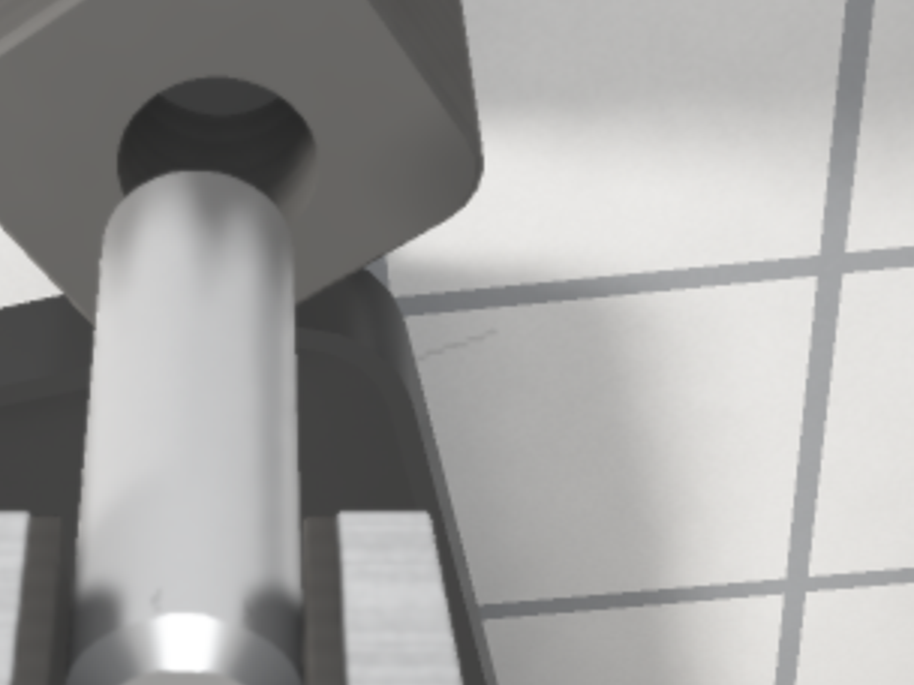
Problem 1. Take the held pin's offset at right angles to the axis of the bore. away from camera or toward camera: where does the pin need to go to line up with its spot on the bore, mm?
away from camera, 0.7 mm
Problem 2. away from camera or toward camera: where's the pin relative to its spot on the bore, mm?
toward camera, 0.7 mm
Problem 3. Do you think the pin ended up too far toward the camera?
Yes
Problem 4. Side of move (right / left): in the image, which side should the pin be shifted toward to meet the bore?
Right
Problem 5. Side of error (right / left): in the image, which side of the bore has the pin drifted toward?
Left
